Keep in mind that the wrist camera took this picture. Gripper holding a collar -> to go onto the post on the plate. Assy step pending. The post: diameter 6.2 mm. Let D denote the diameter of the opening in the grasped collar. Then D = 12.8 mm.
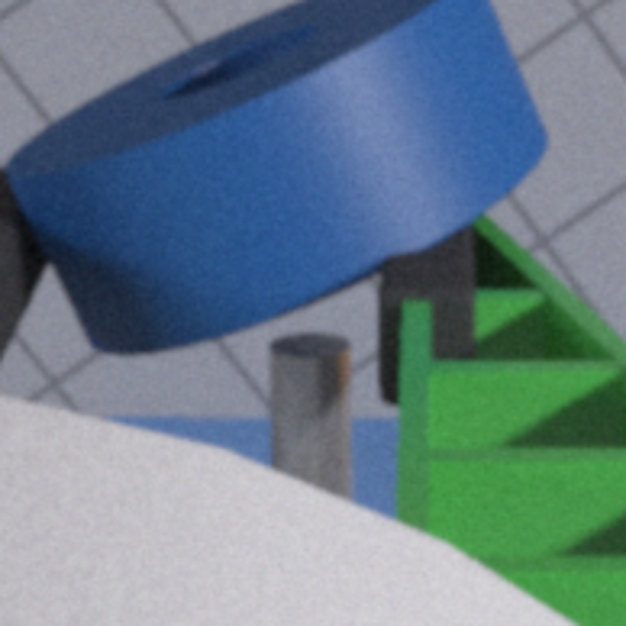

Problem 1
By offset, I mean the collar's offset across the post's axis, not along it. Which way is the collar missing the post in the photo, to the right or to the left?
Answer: It's missing it to the right.

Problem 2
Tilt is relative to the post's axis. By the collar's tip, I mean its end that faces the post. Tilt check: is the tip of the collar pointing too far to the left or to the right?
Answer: right

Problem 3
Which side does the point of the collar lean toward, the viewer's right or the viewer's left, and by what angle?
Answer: The viewer's right, 23°

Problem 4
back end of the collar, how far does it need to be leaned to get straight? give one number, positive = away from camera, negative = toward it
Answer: -2°

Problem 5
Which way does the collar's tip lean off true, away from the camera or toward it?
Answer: Toward

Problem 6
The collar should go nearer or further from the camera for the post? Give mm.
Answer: Nearer, 3.5 mm.

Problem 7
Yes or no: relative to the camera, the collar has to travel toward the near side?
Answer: Yes

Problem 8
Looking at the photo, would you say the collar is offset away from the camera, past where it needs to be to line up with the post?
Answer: Yes
